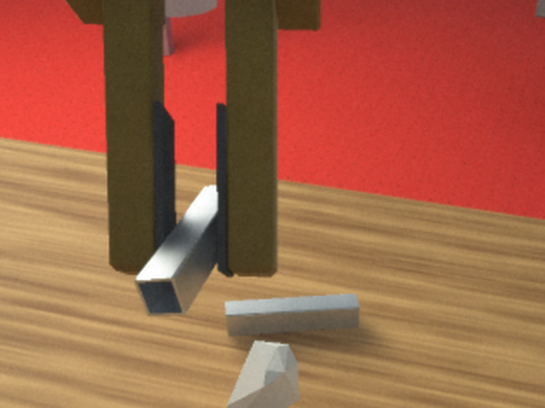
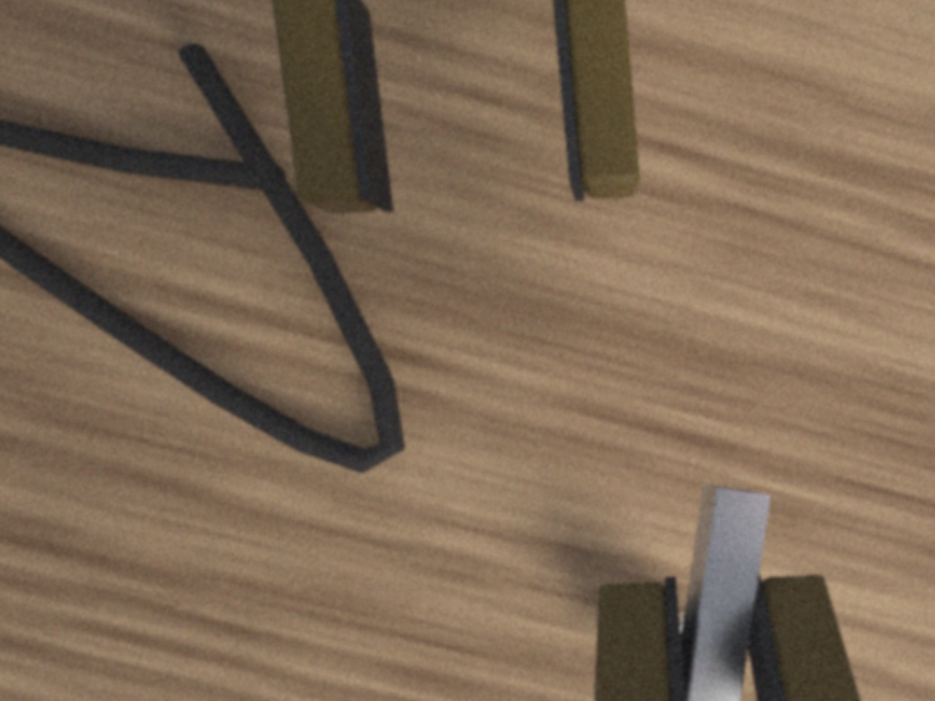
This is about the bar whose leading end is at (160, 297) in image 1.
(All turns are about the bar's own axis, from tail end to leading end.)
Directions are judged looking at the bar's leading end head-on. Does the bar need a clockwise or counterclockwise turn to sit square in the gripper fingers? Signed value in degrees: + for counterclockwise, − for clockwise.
-10

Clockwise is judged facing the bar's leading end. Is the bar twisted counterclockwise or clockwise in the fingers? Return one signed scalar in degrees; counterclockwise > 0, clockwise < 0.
+10

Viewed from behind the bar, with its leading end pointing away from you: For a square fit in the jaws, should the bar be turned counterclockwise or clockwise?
counterclockwise

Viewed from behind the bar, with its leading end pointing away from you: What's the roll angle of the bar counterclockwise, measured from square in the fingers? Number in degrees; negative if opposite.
-10
